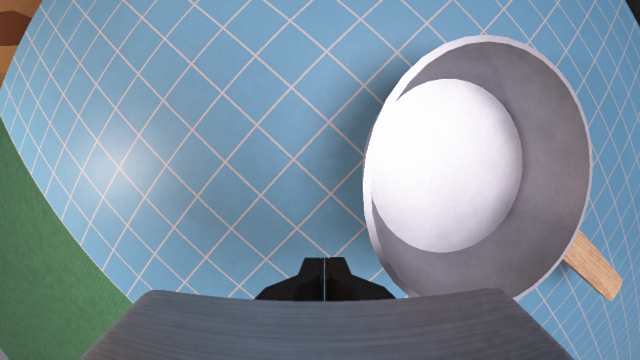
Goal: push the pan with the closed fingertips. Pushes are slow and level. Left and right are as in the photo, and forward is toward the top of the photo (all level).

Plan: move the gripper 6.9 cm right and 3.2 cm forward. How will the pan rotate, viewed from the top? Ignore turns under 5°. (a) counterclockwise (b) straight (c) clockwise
b

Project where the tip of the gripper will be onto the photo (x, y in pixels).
(463, 209)

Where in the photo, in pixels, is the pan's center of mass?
(477, 178)

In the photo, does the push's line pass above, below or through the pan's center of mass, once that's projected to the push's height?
Through it
